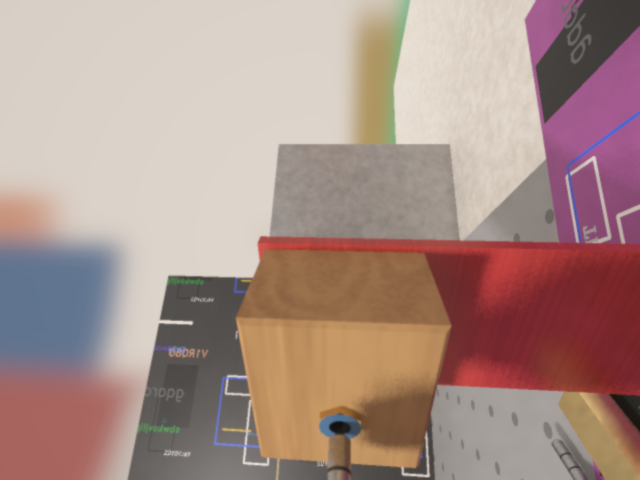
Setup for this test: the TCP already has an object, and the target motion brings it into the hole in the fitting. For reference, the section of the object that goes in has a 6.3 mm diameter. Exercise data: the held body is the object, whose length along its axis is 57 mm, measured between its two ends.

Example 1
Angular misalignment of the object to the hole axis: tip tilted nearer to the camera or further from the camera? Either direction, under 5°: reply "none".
none
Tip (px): (339, 437)
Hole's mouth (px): (340, 427)
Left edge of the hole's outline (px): (328, 426)
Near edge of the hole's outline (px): (340, 420)
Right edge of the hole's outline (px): (351, 428)
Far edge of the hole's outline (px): (339, 434)
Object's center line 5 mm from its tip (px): (339, 456)
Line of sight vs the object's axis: 60°
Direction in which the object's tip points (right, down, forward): [0.07, -0.49, 0.87]
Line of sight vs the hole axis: 58°
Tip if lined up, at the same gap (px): (339, 438)
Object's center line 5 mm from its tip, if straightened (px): (339, 456)
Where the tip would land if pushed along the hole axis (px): (340, 427)
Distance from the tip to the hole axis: 0.1 mm
